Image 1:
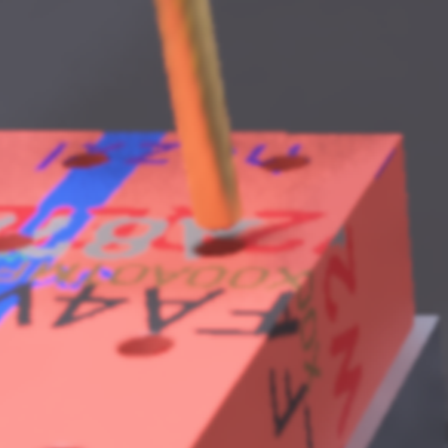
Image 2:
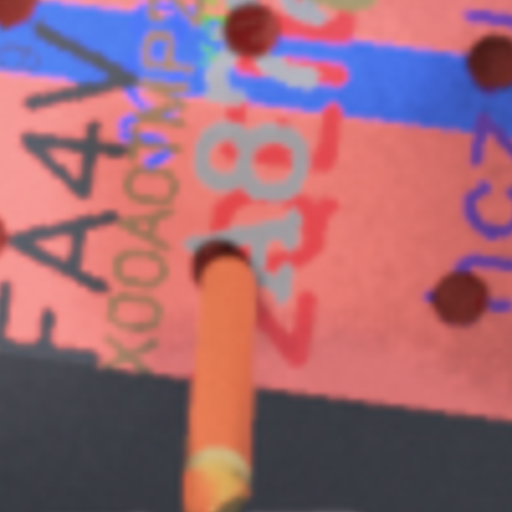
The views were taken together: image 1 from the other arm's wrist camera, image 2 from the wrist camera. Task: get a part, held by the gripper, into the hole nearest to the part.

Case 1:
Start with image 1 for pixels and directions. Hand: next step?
Swing the part's back end 3° to the right and 3° further from the camera, pivoting on its leading end. Shift the part 0.7 mm nearer to the camera. Then guide it straight in.
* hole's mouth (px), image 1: [220, 246]
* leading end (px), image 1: [220, 222]
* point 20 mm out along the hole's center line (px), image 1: [197, 46]
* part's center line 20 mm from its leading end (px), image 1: [186, 25]
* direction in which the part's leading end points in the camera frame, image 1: [0.16, 0.81, 0.56]
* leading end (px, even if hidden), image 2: [228, 282]
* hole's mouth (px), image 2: [219, 268]
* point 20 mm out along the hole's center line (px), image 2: [226, 399]
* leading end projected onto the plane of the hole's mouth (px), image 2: [228, 269]
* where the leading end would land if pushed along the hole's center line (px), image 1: [222, 243]

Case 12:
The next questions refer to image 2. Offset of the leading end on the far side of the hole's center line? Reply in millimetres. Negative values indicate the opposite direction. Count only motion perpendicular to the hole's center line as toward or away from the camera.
0.1
